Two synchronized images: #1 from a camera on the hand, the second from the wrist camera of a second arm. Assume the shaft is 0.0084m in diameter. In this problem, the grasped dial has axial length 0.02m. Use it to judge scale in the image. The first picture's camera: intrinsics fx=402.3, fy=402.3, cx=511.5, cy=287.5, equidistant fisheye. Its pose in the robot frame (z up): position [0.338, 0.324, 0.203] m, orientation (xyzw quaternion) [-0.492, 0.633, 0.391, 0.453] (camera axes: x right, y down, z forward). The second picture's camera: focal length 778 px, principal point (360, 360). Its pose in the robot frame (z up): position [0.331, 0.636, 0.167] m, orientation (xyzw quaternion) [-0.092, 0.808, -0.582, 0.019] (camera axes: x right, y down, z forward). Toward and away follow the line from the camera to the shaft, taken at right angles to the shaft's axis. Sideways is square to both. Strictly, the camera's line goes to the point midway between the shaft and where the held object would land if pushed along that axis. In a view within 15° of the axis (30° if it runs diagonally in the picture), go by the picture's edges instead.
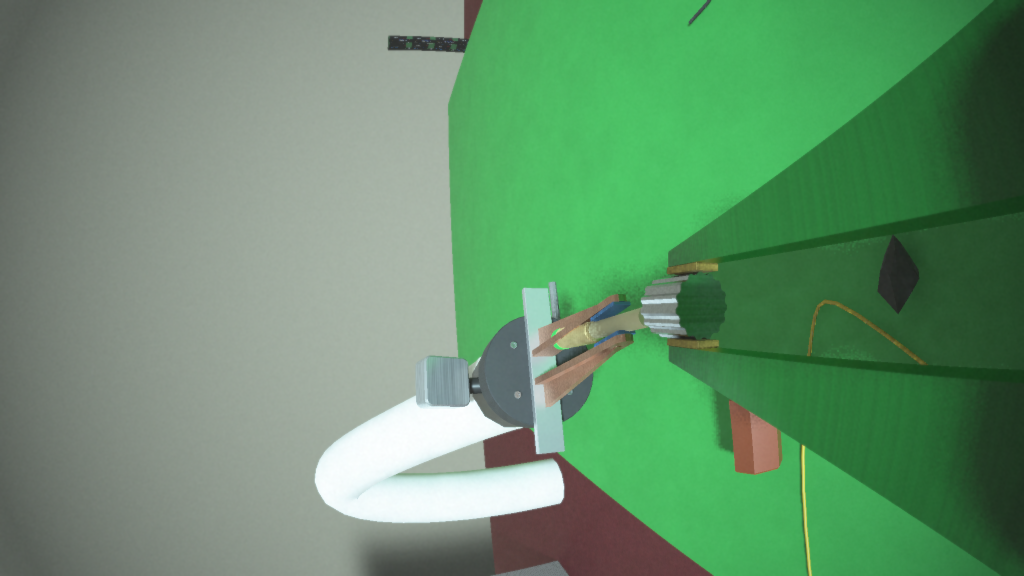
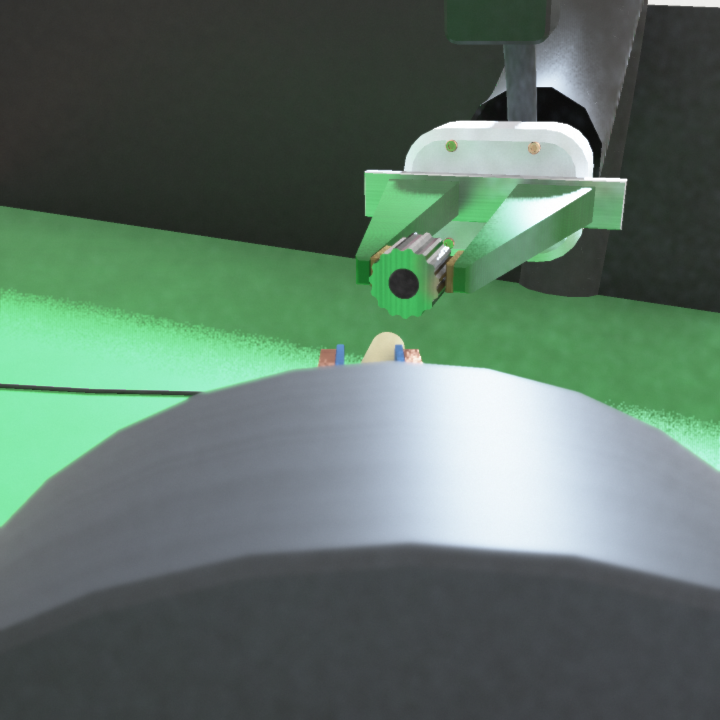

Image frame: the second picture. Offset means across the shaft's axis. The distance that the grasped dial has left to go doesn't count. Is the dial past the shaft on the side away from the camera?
No
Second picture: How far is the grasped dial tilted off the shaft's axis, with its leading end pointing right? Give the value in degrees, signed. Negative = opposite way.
-7
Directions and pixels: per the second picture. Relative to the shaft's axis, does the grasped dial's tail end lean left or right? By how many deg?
right, 7°
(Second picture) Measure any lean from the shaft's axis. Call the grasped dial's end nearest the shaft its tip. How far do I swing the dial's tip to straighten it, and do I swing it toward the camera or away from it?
7°, toward the camera
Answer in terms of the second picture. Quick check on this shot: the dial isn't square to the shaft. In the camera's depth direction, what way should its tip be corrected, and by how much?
Toward the camera, 7°
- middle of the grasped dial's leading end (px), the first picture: (665, 306)
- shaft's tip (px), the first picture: (647, 316)
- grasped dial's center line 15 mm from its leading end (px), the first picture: (692, 306)
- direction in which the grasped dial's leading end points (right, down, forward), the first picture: [-0.20, 0.05, 0.98]
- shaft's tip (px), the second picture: (387, 348)
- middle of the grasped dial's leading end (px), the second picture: (403, 283)
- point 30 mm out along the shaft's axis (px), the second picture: (402, 316)
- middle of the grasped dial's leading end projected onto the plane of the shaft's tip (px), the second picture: (390, 308)
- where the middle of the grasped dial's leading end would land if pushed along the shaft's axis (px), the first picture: (625, 318)
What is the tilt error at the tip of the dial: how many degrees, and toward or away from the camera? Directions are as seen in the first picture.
5° away from the camera
